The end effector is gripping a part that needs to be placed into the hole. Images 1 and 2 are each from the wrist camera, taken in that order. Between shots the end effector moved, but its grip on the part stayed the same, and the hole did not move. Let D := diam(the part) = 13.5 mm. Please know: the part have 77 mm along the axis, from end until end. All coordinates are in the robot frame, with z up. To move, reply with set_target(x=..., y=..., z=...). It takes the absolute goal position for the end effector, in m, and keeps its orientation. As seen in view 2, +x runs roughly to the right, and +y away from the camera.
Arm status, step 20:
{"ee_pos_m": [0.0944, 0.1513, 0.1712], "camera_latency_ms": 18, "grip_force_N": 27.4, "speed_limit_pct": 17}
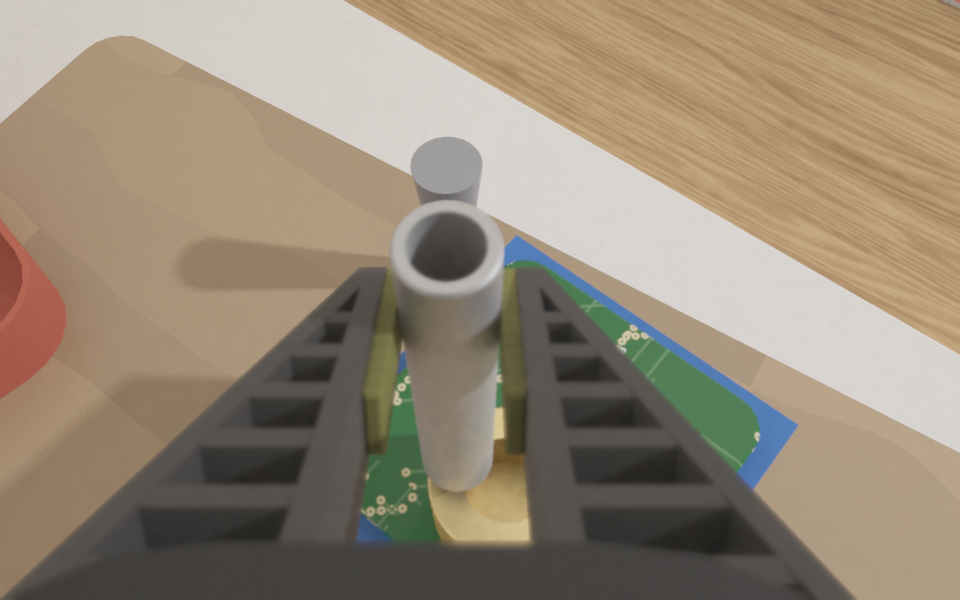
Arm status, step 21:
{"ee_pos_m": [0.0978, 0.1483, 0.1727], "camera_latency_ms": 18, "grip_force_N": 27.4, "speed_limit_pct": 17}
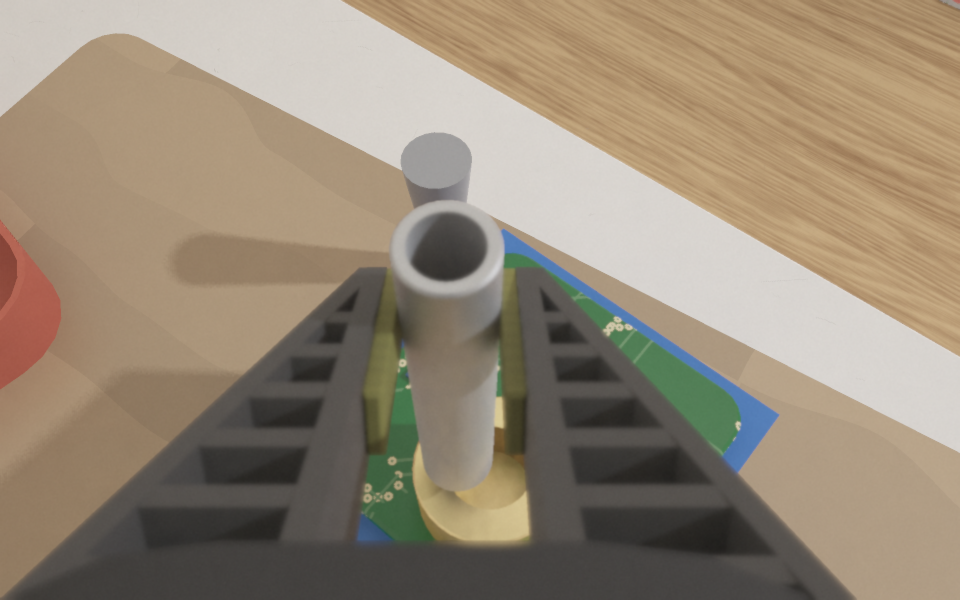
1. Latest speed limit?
17%
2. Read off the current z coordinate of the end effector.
0.1727
